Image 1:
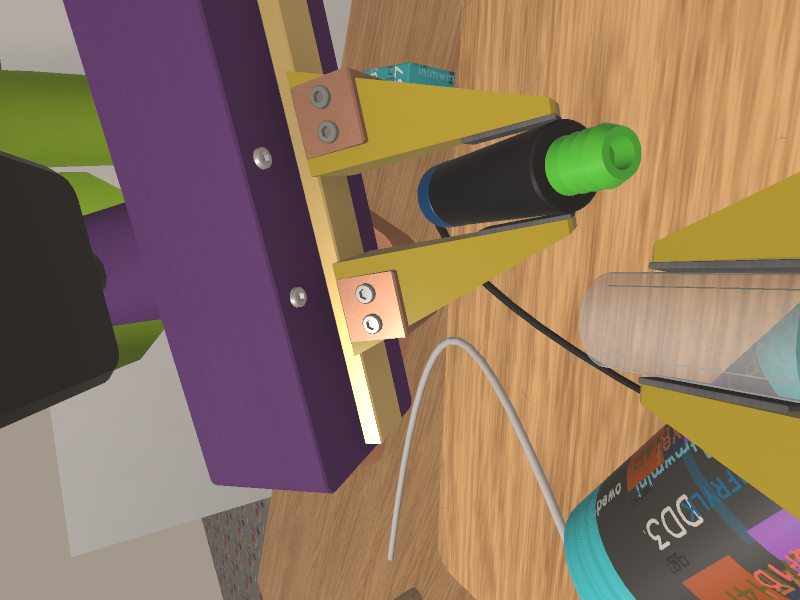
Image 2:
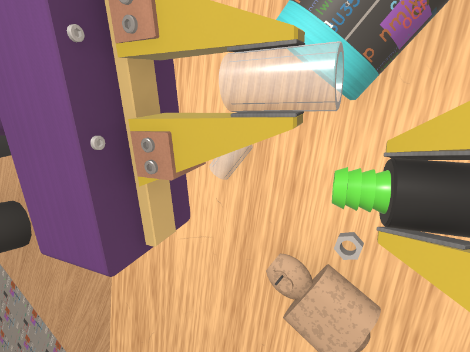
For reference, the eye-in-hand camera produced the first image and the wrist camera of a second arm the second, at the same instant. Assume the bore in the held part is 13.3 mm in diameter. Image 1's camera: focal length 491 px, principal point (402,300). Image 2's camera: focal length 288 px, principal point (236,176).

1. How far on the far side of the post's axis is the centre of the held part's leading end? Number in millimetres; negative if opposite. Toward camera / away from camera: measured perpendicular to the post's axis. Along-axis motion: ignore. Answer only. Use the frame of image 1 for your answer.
-4.7
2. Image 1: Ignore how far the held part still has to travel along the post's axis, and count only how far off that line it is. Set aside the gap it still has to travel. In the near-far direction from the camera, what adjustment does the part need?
Move it farther from the camera.
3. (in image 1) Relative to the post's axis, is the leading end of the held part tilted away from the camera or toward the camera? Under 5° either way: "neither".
toward
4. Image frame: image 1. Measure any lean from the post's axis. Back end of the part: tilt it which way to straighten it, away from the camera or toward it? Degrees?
Toward the camera, 8.9°
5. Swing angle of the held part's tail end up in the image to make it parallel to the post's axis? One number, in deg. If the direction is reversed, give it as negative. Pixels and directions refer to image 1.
-1.4
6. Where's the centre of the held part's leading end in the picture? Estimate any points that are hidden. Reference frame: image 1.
(609,319)
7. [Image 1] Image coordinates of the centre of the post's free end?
(622,152)
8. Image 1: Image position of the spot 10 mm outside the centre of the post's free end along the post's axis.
(668,141)
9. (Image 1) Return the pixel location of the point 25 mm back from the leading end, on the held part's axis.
(757,332)
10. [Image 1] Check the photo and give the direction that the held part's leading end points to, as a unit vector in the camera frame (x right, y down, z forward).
[-0.52, -0.05, 0.85]
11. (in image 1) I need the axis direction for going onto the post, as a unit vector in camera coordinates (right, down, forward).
[-0.38, -0.08, 0.92]
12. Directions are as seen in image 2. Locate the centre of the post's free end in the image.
(333,187)
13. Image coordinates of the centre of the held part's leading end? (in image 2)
(339,77)
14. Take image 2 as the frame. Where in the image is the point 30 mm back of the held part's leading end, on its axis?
(241,82)
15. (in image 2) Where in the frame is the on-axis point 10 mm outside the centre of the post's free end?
(300,183)
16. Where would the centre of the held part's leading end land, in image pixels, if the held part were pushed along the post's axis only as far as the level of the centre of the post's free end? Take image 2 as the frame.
(345,77)
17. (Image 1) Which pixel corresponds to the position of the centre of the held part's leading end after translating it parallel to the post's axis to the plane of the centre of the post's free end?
(603,318)
